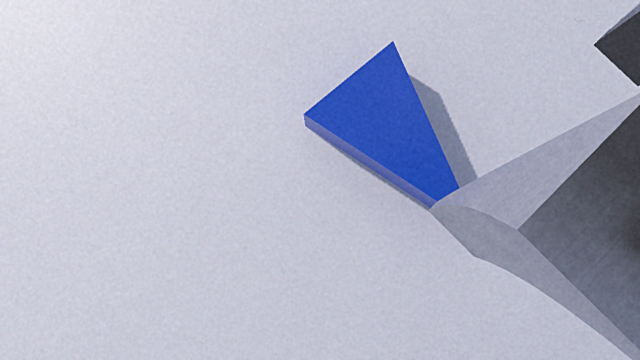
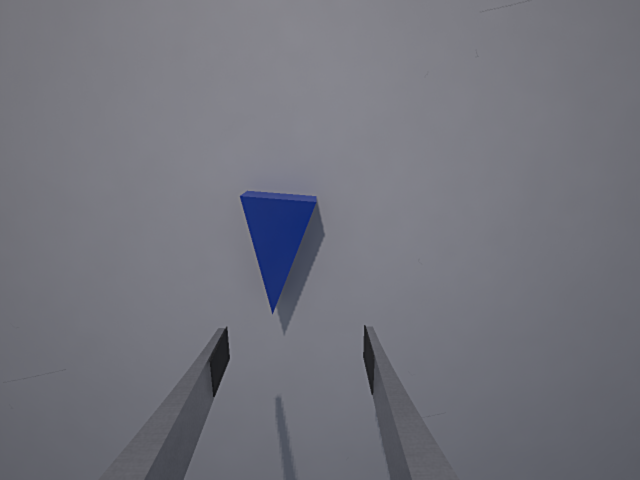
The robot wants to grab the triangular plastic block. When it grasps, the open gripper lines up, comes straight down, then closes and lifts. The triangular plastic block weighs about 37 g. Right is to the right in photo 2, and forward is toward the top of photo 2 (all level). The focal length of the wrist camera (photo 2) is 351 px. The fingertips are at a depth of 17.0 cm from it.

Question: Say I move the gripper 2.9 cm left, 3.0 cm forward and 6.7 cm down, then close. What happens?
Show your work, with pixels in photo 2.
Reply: Open fingertips: [204, 245] and [305, 244]
Their height above the table: 1.2 cm
Way in: clear.
The fingers overlap it by 1.2 cm from their tips.
Width at the pads: 3.0 cm
Once gripped, the pads press on it about 15° from head-on.
Weight: about 37 g
Center of mass: [278, 235], 0.6 cm horizontally from the middle of where it's gripped
The pads can hold that.
Answer: It's held firmly, and lifts cleanly.

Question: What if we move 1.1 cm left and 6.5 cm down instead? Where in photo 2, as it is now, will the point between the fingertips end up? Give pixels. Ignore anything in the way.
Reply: [285, 288]

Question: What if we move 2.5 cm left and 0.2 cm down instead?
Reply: [246, 340]

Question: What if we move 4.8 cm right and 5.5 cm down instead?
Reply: [377, 294]

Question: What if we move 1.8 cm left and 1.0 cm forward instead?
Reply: [258, 322]

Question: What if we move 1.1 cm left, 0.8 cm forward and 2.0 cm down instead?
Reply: [277, 307]

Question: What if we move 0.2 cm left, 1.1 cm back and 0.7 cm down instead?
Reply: [292, 352]

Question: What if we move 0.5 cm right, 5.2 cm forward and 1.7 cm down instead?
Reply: [305, 229]

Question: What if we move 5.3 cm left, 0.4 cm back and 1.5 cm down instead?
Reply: [197, 333]
